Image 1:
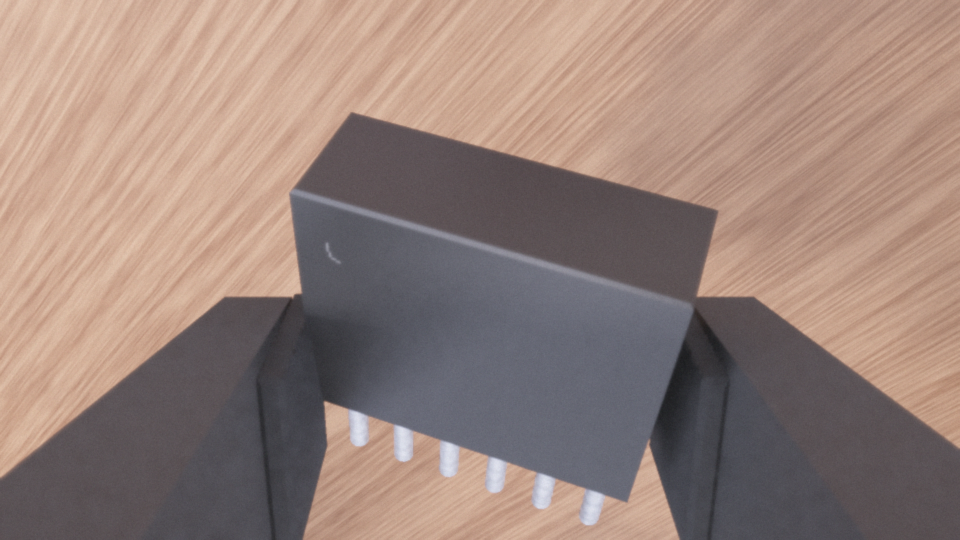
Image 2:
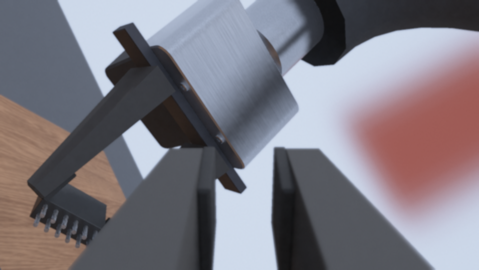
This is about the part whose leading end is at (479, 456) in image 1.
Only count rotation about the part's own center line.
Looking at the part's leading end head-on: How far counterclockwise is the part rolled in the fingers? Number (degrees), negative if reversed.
20
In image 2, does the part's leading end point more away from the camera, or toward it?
toward
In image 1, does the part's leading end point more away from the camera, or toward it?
away
